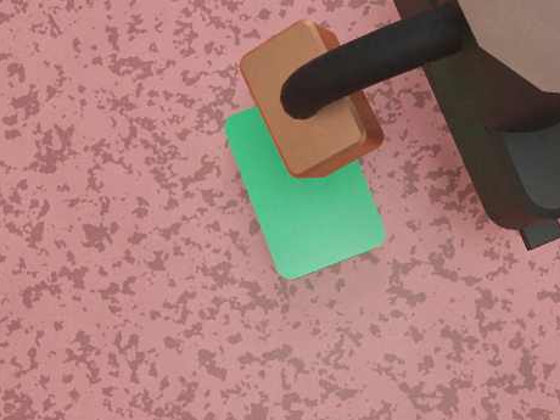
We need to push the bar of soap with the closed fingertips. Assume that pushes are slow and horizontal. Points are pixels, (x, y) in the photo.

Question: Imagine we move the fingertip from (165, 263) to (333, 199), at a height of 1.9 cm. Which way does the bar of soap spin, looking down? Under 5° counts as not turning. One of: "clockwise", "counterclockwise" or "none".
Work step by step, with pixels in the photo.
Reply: In the photo, it goes mostly right.
The center of mass is at (305, 183).
The push's line passes below the center of mass.
Pushing right, below the center of mass, turns it counterclockwise.
Answer: counterclockwise
